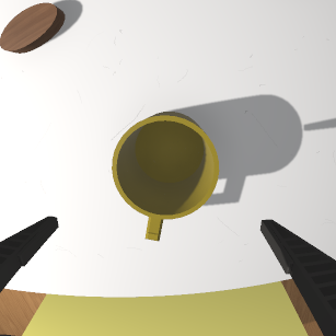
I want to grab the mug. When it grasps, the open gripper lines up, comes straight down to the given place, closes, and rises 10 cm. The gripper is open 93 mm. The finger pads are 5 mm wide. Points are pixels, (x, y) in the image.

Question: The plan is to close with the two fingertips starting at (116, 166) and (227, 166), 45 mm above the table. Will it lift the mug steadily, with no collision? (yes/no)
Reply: yes
